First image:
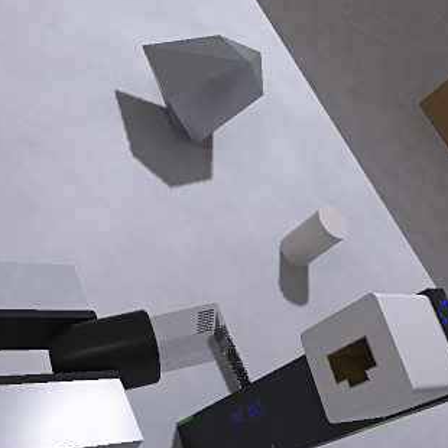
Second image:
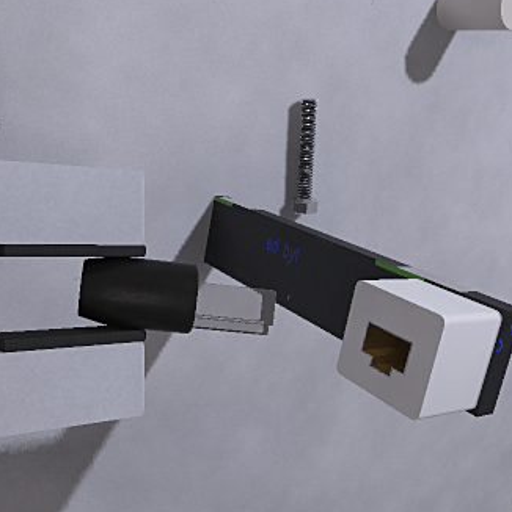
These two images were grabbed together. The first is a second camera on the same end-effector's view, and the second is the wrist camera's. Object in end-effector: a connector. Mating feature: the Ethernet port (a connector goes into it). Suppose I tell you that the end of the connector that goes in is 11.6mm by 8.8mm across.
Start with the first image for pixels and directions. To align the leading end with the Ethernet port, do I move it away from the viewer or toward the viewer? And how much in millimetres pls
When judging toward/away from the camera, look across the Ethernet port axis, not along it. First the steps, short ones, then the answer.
The first image: leading end at [220, 330], Ethernet port at [350, 360]
The second image: leading end at [267, 306], Ethernet port at [385, 347]
Let g be the gap along the axis, d the offset away from the first image's camera, and s the offset downward in the first image
s ≈ -7.5 mm
In the first image it looks 25.7 mm out along the axis: 0.63 g + 0.77 d + 0.03 s = 25.7
In the second image it looks -10.2 mm across the axis (down is positive): -0.77 d + 0.64 s = -10.2
Solving: g = 32.6 mm, d = 7.0 mm
Answer: Toward, 7.0 mm
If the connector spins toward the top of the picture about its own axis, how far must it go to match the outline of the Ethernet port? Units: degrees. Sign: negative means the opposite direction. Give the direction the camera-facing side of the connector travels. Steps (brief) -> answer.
Across its leading end, its midline runs from [213, 315] to [226, 347]
Matched to the Ethernet port, that would run from [214, 312] to [226, 349]
So it's rolled about 17° toward the top of the picture
Answer: -17
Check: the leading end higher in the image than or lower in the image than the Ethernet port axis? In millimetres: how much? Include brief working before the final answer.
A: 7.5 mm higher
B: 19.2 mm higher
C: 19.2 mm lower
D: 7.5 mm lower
Leading end at [220, 330], Ethernet port at [350, 360]
Gap along the axis ≈ 32.4 mm
Pushed straight in, it lands at [325, 329]
Its miss has a component of 31.7 px toward the top of the picture
Scale that way ≈ 4.22 px/mm
Offset = 31.7 / 4.22 = 7.5 mm
Answer: A
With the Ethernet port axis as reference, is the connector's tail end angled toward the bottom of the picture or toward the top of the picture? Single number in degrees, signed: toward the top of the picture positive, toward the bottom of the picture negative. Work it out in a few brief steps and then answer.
Leading end at [220, 330]
30 mm back along its center line: [83, 361]
If it were straight, that would be at [94, 332]
The difference has a component of 28.0 px toward the bottom of the picture
At about 5.03 px/mm, that's 28.0 / 5.03 = 5.6 mm
Its tail end leans asin(5.6 / 30) = 11° that way, so its leading end points toward the top of the picture
Answer: -11
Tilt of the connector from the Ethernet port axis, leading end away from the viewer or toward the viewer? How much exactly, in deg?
Toward, 25°
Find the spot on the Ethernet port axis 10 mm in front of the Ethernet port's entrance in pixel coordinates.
[320, 362]
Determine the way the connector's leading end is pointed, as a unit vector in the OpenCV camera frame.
[0.97, -0.21, 0.11]
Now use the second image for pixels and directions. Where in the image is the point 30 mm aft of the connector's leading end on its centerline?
[115, 290]
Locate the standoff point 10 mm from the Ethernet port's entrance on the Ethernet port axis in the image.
[353, 350]
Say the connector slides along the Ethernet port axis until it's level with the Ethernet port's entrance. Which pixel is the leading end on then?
[382, 300]
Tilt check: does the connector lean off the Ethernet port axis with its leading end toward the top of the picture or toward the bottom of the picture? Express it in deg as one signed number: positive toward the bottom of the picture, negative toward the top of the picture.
10
